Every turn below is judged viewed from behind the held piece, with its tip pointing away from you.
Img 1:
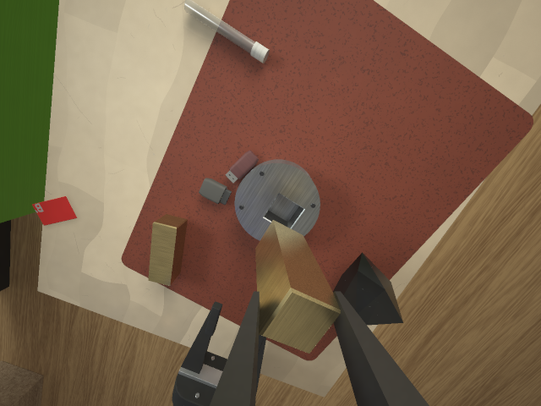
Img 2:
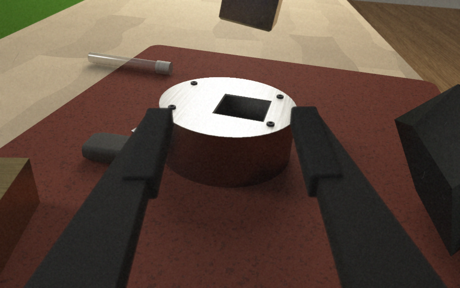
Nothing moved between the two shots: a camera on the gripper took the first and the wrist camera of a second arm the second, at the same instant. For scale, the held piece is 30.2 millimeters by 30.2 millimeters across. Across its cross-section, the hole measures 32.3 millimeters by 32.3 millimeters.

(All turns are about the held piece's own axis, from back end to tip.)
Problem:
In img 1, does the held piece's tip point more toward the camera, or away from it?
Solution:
away
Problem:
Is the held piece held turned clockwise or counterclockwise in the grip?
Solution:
clockwise
